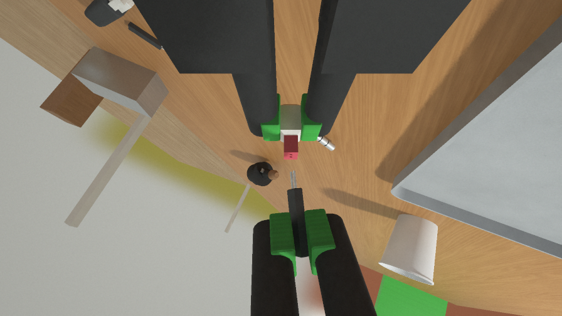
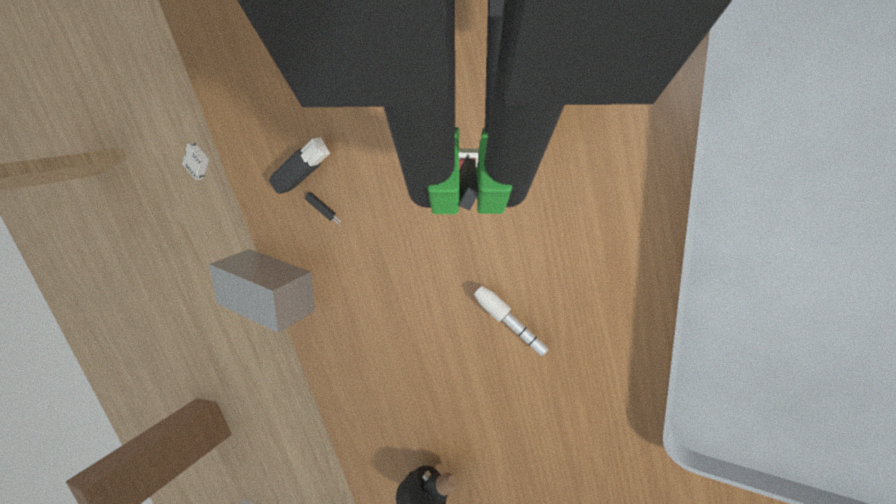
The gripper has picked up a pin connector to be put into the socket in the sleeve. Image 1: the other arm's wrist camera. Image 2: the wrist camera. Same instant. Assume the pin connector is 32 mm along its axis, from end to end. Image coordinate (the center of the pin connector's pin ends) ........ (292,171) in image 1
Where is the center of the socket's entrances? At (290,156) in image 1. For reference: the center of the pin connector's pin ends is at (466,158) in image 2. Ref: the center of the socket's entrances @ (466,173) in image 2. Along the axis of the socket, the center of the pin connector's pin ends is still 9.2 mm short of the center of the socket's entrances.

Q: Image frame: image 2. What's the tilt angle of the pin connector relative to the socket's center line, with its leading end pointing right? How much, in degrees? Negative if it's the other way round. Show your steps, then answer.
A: Leading end at (466,158)
30 mm back along its center line: (468,195)
If it were straight, that would be at (458,177)
The difference has a component of 10.6 px right
At about 3.66 px/mm, that's 10.6 / 3.66 = 2.9 mm
Its tail end leans asin(2.9 / 30) = 6° that way, so its leading end points left
Answer: -6
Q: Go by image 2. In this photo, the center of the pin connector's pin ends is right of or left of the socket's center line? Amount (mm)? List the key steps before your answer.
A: Leading end at (466,158), socket at (466,173)
Gap along the axis ≈ 9.2 mm
Pushed straight in, it lands at (468,154)
Its miss has a component of 1.2 px right
Scale that way ≈ 2.78 px/mm
Offset = 1.2 / 2.78 = 0.4 mm
Answer: Right, 0.4 mm
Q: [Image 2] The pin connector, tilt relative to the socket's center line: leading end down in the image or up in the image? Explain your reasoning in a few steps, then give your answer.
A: Leading end at (466,158)
30 mm back along its center line: (468,195)
If it were straight, that would be at (458,177)
The difference has a component of 19.2 px down in the image
At about 3.62 px/mm, that's 19.2 / 3.62 = 5.3 mm
Its tail end leans asin(5.3 / 30) = 10° that way, so its leading end points up in the image
Answer: Up
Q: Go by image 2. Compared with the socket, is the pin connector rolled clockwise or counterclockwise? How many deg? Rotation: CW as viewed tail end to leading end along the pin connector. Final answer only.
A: Clockwise, 25°
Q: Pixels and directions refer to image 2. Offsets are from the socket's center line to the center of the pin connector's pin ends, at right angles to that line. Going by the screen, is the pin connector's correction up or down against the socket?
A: The correction is down on the screen.
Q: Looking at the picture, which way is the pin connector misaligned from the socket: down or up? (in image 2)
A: Up
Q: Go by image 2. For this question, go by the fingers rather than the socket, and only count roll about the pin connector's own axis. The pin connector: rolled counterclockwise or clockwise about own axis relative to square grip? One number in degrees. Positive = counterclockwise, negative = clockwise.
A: -25
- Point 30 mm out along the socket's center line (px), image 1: (291,226)
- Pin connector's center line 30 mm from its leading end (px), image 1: (300,249)
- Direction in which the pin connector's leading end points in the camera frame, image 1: [-0.10, -0.98, 0.19]
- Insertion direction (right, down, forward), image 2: [0.11, -0.36, 0.93]
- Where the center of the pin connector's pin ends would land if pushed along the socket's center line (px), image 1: (292,150)
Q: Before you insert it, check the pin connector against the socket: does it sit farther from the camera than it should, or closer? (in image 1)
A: Closer
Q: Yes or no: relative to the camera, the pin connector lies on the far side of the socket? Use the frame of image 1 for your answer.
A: No
